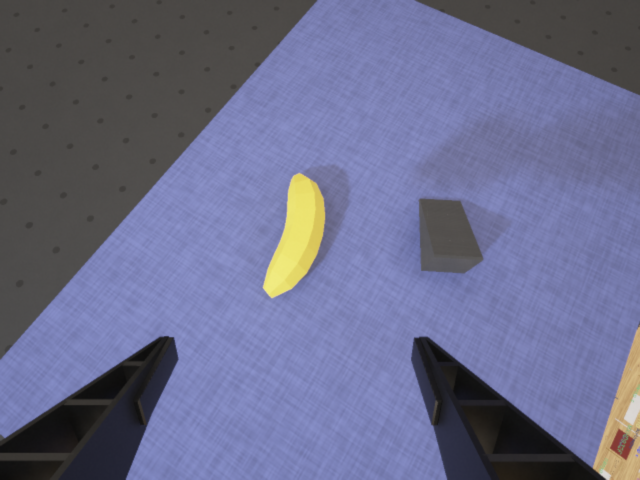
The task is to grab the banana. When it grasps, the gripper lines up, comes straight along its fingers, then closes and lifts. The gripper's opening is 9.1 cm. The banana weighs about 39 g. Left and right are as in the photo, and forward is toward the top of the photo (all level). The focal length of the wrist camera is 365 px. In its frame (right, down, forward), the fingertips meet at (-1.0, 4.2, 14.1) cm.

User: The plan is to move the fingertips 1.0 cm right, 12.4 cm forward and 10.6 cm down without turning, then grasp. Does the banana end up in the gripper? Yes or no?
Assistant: Yes

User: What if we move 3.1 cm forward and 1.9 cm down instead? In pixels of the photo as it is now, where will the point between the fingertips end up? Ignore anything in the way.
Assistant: (298, 281)

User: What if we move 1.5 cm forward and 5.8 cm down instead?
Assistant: (302, 326)

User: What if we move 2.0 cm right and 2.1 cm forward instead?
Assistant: (345, 293)
